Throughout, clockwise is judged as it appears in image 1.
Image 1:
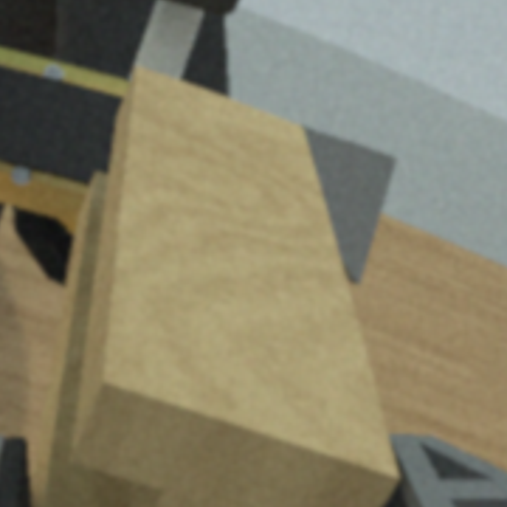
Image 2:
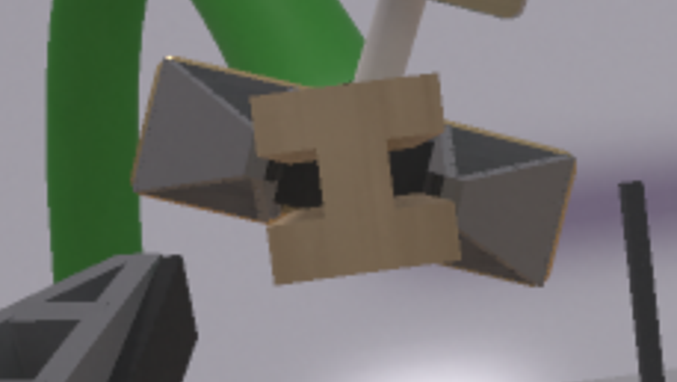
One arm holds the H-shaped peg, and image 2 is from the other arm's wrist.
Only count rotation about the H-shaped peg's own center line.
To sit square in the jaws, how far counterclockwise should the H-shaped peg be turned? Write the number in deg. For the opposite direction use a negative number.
20.9
